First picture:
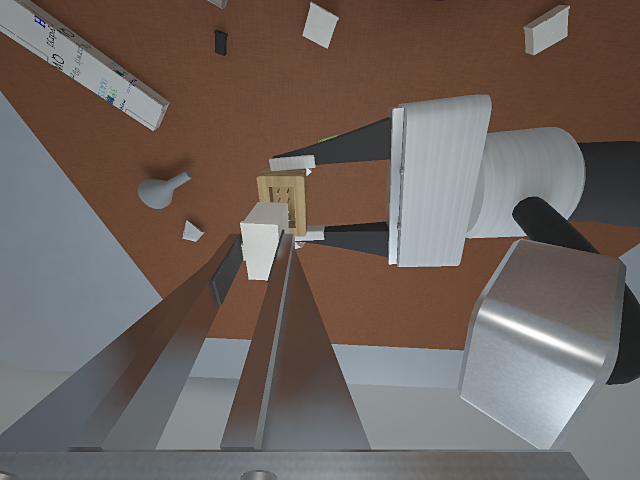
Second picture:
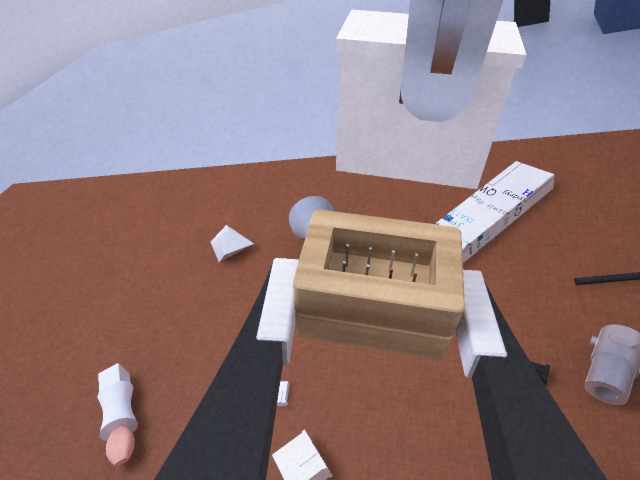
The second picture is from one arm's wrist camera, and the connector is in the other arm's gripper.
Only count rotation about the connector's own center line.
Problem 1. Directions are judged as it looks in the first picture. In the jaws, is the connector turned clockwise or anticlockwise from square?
clockwise

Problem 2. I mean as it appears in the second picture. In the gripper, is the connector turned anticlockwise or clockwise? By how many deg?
clockwise, 2°

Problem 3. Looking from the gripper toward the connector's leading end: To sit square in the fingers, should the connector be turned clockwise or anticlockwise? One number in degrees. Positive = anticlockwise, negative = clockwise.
2
